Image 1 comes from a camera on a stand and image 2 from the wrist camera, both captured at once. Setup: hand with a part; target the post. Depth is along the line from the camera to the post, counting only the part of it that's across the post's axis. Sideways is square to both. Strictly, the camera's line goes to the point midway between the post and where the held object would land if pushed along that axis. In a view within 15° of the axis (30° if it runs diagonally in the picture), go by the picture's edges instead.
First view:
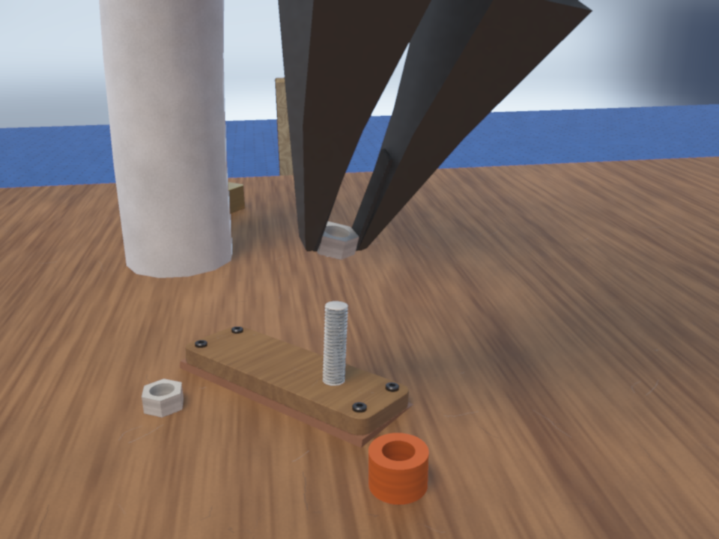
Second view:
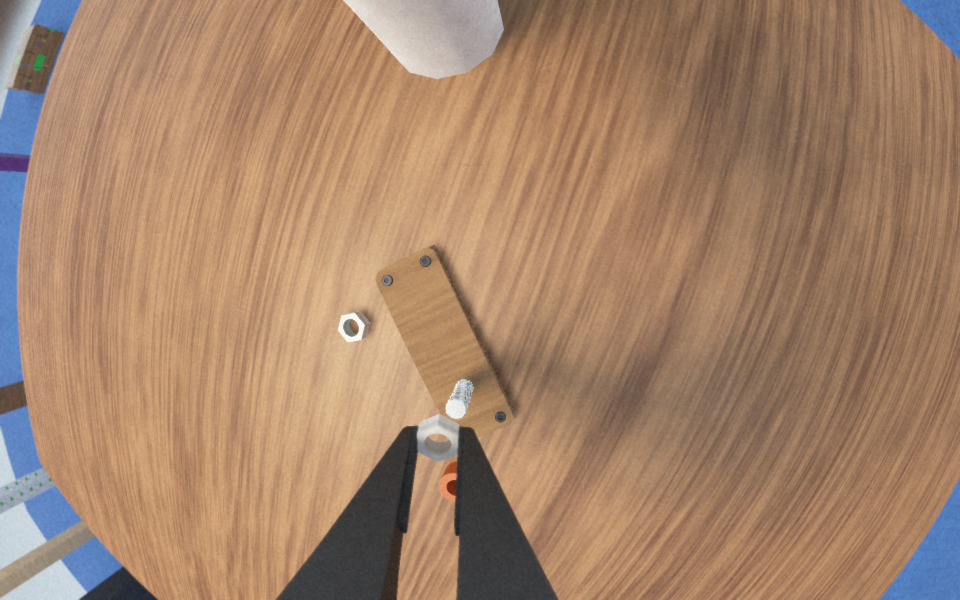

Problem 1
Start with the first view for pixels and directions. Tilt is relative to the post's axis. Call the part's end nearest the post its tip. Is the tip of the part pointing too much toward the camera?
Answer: No
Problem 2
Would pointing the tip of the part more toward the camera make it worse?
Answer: No
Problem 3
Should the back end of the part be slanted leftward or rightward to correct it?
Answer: It should be slanted leftward.
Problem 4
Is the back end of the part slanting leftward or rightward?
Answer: It slants rightward.
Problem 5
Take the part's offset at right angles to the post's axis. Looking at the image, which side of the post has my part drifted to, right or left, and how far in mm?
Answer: Left, 2.0 mm
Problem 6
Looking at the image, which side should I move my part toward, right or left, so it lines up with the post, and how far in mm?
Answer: Right, 2.0 mm
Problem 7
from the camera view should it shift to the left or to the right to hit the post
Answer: to the right
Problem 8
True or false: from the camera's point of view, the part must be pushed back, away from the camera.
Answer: True
